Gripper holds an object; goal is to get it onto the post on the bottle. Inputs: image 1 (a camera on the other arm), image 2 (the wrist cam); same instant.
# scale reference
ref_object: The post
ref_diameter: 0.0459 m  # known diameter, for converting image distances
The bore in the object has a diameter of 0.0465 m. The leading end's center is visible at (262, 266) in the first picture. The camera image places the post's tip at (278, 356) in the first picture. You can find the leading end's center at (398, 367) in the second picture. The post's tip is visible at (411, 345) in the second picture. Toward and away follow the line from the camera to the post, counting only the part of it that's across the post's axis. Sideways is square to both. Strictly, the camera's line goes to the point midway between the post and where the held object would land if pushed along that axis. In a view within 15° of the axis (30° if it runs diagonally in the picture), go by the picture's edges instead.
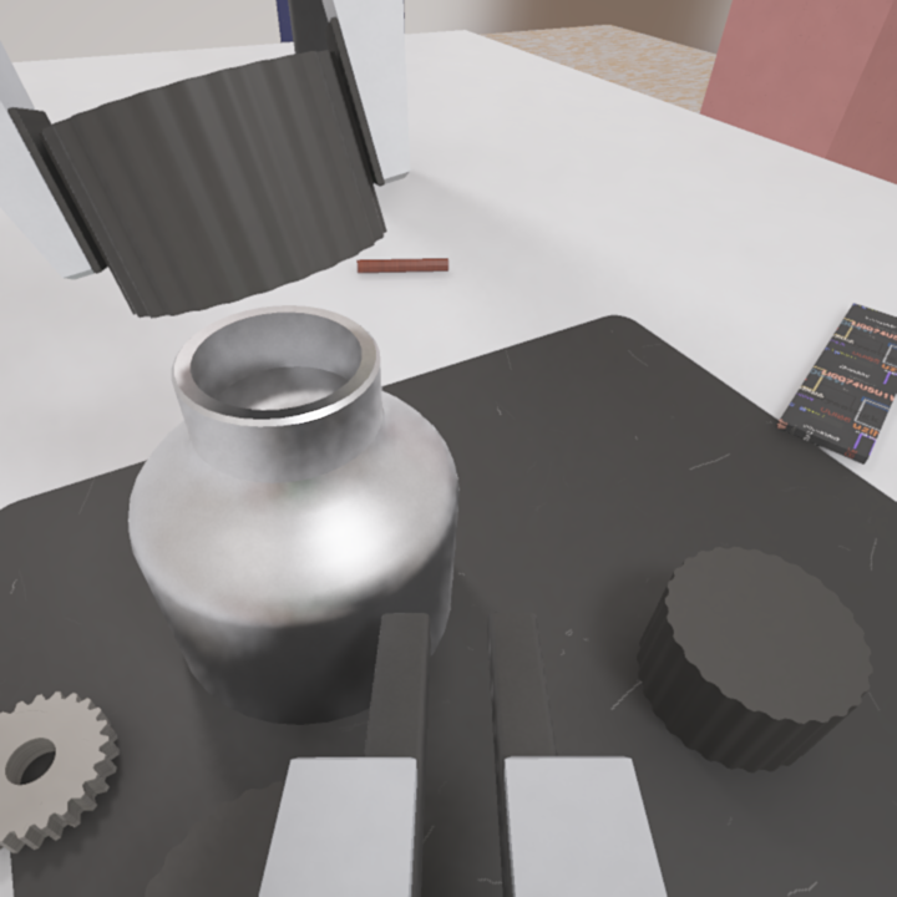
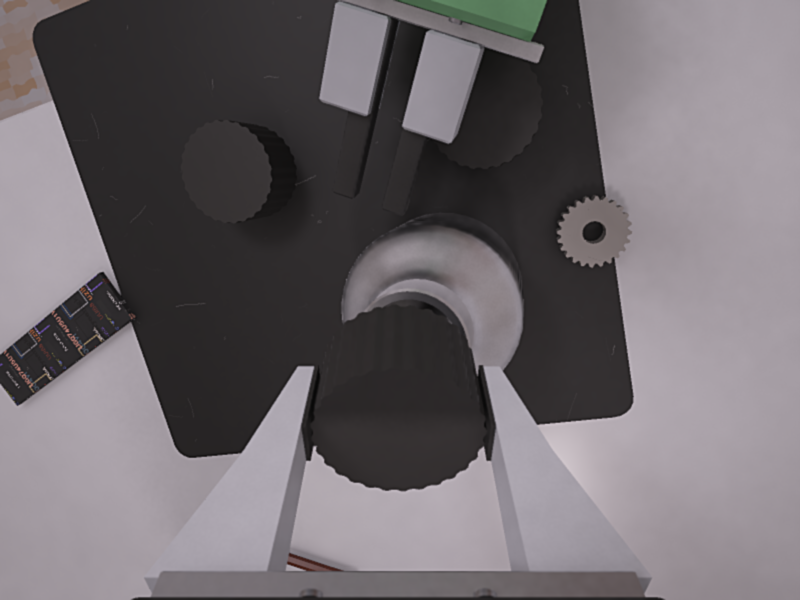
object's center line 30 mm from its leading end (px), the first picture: (196, 101)
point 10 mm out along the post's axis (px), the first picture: (271, 317)
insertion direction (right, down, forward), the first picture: [-0.04, 0.73, 0.68]
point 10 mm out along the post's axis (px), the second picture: (405, 355)
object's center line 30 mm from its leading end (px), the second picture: (398, 432)
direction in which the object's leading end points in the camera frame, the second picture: [0.00, -0.54, 0.84]
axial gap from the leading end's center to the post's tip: 21.7 mm
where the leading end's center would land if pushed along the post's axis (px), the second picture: (411, 345)
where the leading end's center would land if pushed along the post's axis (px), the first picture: (278, 356)

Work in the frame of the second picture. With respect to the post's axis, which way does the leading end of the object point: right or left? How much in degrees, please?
left, 19 degrees

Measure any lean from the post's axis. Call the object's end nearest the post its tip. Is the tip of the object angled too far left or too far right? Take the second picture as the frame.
Too far left

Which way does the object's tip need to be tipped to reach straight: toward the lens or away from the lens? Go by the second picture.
Away from the lens, by 10°.

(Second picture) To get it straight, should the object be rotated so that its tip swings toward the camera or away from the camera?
Away from the camera

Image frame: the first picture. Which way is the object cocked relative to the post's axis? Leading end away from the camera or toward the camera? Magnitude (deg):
toward, 18 degrees

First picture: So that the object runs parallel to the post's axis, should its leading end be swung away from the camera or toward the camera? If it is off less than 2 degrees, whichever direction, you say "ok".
away
